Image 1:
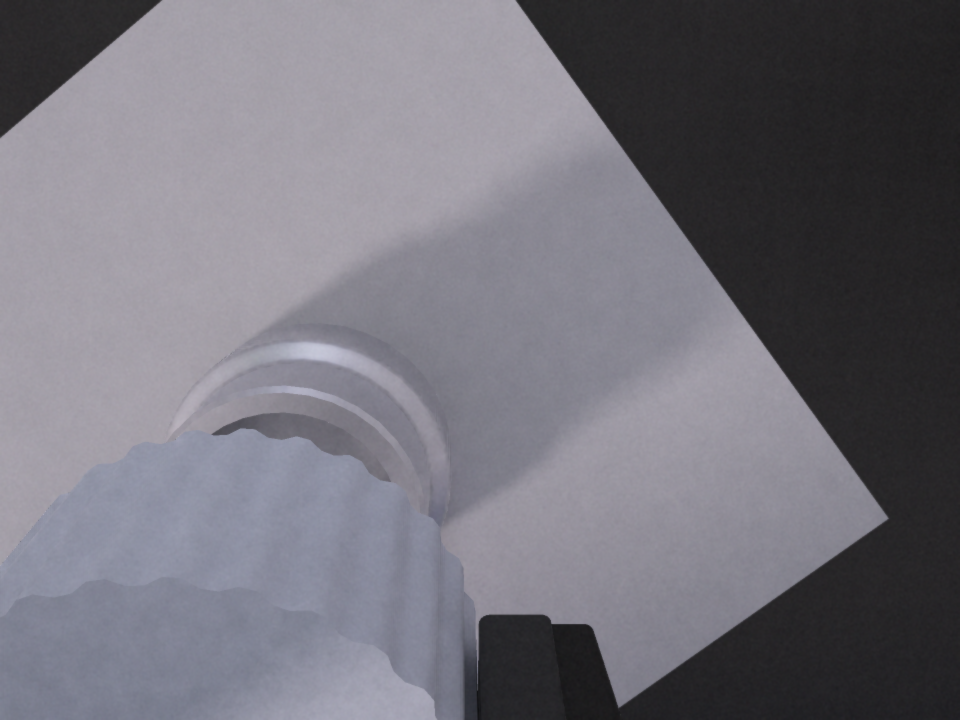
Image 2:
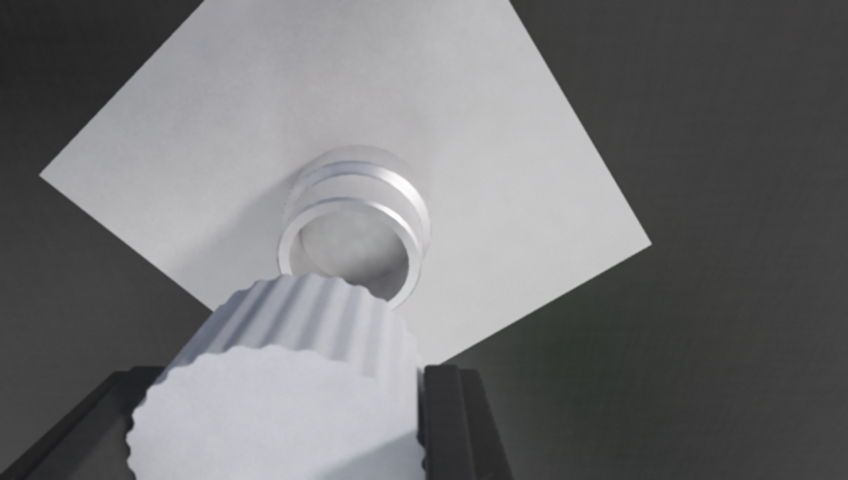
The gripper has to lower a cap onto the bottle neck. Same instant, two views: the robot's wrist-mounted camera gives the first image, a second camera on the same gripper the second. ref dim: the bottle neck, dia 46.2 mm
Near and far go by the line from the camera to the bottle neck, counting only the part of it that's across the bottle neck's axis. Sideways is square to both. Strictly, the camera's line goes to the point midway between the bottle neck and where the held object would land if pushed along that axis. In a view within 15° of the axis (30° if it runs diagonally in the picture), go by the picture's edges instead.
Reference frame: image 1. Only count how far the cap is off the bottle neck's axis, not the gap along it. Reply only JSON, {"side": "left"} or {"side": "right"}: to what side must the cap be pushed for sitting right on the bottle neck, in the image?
{"side": "left"}
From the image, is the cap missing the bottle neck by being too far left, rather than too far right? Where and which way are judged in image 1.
No
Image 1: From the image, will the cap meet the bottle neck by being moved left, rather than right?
Yes
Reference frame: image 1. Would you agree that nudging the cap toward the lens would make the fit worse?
Yes
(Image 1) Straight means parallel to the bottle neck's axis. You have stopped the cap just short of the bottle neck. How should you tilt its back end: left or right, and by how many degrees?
Left, 4°
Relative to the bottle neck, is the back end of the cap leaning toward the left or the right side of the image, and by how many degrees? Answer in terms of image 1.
Toward the right side, 4 degrees
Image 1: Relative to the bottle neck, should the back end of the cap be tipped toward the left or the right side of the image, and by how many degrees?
Toward the left side, 4 degrees
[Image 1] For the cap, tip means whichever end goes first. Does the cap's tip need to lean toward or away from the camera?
It needs to lean away from the camera.
